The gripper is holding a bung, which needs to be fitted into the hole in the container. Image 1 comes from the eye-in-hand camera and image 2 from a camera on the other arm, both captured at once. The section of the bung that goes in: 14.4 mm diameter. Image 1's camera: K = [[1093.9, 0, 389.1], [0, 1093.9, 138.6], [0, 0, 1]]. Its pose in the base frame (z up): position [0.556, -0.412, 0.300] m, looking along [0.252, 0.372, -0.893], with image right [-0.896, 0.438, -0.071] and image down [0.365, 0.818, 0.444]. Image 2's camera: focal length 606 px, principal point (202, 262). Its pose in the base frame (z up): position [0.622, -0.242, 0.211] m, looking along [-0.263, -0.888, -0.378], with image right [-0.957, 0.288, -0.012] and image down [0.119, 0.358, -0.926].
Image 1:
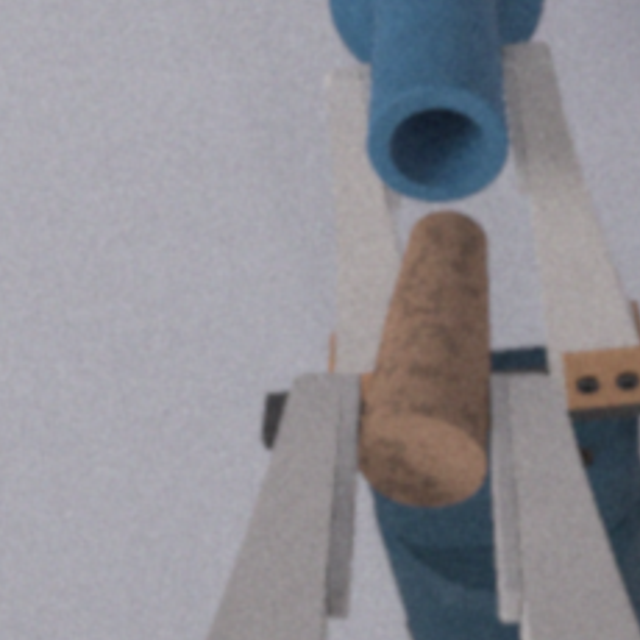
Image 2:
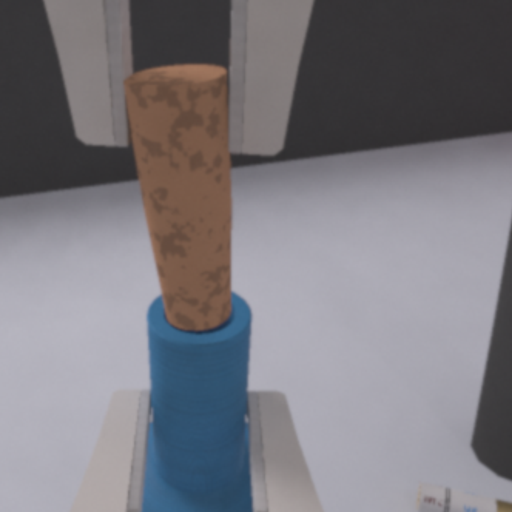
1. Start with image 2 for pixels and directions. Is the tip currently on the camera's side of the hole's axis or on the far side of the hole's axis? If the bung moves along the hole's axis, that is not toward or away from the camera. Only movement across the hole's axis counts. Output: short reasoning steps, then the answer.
Image 2: tip at (198, 311), hole at (199, 311)
Image 1: tip at (448, 242), hole at (437, 148)
Let g be the gap along the axis, d the offset away from image 2's camera, and s the offset to the right in image 2
s ≈ -0.1 mm
In image 2 it looks 0.0 mm out along the axis: 0.81 g + 0.59 d = 0.0
In image 1 it looks 13.8 mm out along the axis: 0.58 g - 0.8 d - 0.11 s = 13.8
Solving: g = 8.2 mm, d = -11.3 mm
So: camera's side

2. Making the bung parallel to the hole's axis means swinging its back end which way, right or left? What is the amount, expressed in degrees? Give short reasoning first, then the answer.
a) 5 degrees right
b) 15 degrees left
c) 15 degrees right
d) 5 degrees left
Tip at (198, 311)
30 mm back along its center line: (182, 150)
If it were straight, that would be at (198, 153)
The difference has a component of 16.7 px left
At about 6.44 px/mm, that's 16.7 / 6.44 = 2.6 mm
Its back end leans asin(2.6 / 30) = 5° that way, so its tip points right
So: a

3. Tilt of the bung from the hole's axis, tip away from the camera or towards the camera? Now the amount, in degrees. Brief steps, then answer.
If it were straight, the bung would be seen about 54° from end-on
It's seen about 57° from end-on
Its back end leans 57 - 54 = 3° away from the camera, so its tip points towards the camera
So: 3 degrees towards
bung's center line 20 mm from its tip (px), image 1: (436, 335)
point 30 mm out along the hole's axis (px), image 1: (439, 288)
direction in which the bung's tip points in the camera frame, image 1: [0.12, -0.54, 0.83]
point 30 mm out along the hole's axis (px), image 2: (199, 174)
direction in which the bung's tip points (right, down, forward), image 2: [0.08, 0.88, 0.47]
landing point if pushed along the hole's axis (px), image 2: (198, 347)
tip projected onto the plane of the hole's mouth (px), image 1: (447, 207)

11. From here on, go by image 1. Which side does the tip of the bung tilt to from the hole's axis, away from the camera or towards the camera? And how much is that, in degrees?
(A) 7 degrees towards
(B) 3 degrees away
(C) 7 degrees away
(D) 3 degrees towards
B

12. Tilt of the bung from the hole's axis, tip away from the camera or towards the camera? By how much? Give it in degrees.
3 degrees away
